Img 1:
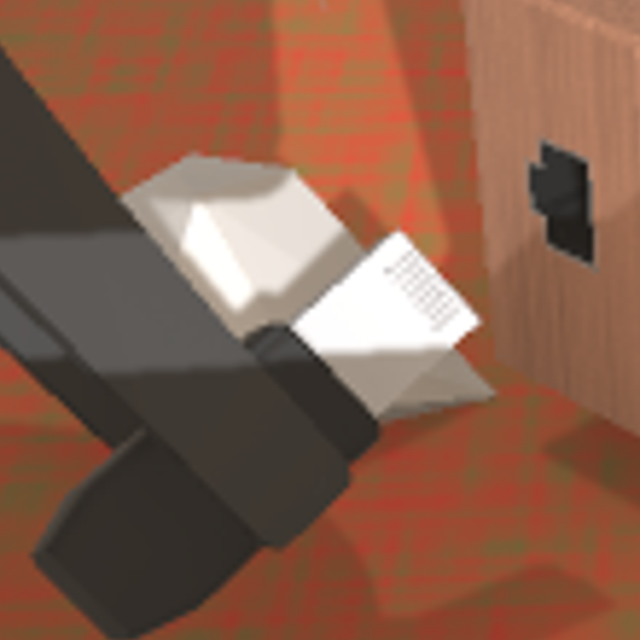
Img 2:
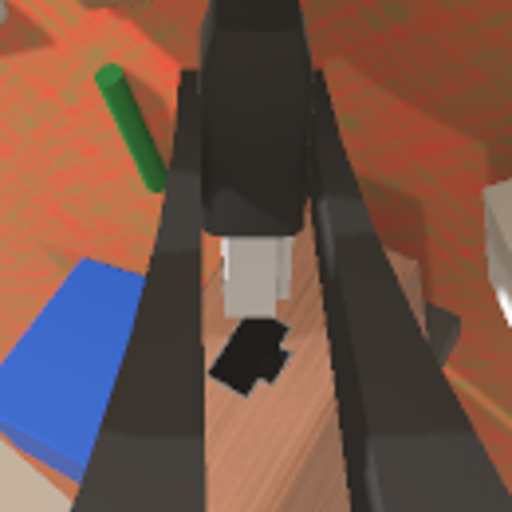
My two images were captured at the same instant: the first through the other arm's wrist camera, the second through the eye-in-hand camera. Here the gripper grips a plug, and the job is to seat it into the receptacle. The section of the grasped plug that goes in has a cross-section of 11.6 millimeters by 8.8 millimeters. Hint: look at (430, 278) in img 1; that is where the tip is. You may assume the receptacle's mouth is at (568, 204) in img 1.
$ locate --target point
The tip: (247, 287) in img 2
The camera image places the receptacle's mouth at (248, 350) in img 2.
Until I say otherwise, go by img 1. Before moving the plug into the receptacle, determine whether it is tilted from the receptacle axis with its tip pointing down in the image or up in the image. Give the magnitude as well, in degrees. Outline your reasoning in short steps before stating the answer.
Tip at (430, 278)
30 mm back along its center line: (199, 489)
If it were straight, that would be at (166, 402)
The difference has a component of 93.8 px down in the image
At about 11.04 px/mm, that's 93.8 / 11.04 = 8.5 mm
Its back end leans asin(8.5 / 30) = 16° that way, so its tip points up in the image
Final answer: Up, 16 deg

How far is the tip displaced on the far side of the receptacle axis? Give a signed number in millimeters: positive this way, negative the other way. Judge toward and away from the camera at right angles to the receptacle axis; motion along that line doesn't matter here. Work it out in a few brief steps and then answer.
Img 1: tip at (430, 278), receptacle at (568, 204)
Img 2: tip at (247, 287), receptacle at (248, 350)
Let g be the gap along the axis, d the offset away from img 1's camera, and s the offset downward in img 1
s ≈ 0.9 mm
In img 1 it looks 15.1 mm out along the axis: 0.83 g + 0.56 d = 15.1
In img 2 it looks 2.8 mm across the axis (right is positive): 0.96 d + 0.28 s = 2.8
Solving: g = 16.4 mm, d = 2.7 mm
Final answer: 2.7

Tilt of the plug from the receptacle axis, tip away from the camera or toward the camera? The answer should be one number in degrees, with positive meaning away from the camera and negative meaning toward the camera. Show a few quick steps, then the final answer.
If it were straight, the plug would be seen about 59° from end-on
It's seen about 72° from end-on
Its back end leans 72 - 59 = 13° away from the camera, so its tip points toward the camera
Final answer: -13

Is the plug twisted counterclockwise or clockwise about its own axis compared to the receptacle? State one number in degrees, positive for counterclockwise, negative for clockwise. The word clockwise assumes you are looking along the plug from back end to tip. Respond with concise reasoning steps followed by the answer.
Across its tip, its midline runs from (389, 234) to (470, 323)
Matched to the receptacle, that would run from (408, 237) to (451, 319)
So it's rolled about 36° counterclockwise
Final answer: 36
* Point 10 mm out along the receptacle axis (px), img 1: (490, 240)
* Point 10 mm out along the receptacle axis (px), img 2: (236, 318)
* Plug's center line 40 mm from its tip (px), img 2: (255, 37)
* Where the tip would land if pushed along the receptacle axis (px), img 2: (266, 343)
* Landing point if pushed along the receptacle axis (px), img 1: (558, 218)
